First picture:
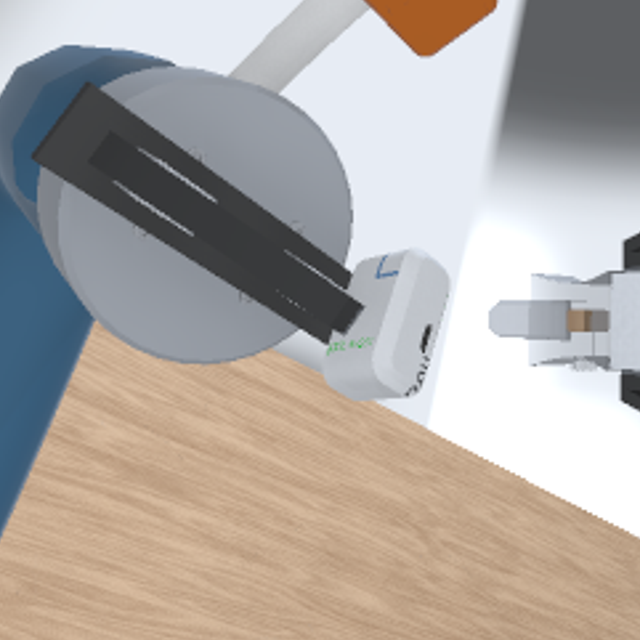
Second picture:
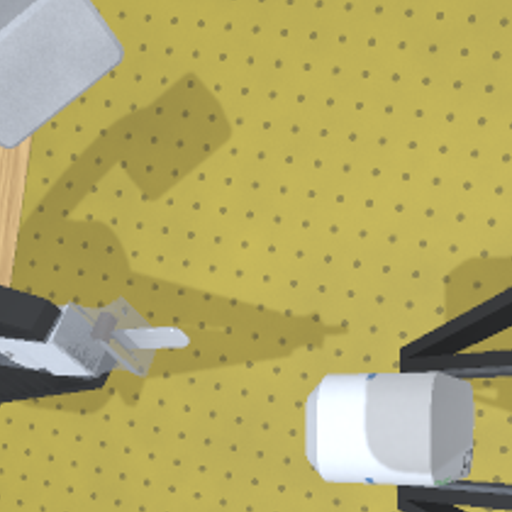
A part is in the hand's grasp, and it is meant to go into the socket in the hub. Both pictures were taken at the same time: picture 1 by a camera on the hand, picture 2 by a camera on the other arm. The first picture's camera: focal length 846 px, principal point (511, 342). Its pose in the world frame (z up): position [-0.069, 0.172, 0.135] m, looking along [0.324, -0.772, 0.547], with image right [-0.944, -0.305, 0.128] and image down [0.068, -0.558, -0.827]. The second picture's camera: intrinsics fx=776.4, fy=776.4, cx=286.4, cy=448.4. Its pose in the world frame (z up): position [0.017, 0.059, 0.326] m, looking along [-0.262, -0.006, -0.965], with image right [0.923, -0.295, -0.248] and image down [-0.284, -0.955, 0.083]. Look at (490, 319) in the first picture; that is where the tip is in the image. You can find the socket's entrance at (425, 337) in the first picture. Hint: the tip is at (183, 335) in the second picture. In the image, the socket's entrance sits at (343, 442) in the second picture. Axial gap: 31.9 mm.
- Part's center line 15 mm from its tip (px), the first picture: (572, 320)
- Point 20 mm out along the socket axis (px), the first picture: (510, 325)
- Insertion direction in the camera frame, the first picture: [-0.78, 0.10, 0.61]
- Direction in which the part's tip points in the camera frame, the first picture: [-0.74, -0.03, 0.68]
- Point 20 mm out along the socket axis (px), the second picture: (217, 440)
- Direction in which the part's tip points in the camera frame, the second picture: [0.85, 0.04, -0.53]
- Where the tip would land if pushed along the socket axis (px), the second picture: (366, 327)
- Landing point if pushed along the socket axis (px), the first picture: (343, 341)
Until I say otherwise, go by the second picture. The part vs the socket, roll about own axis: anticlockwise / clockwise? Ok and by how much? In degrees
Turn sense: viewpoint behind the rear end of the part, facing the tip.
28 degrees anticlockwise
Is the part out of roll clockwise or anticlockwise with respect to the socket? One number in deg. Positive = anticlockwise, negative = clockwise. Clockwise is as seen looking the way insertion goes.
28
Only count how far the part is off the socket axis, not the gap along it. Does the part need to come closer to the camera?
Yes.
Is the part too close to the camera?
No.
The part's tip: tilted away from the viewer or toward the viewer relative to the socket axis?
Toward
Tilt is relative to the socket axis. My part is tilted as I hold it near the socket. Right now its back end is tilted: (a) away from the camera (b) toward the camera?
a
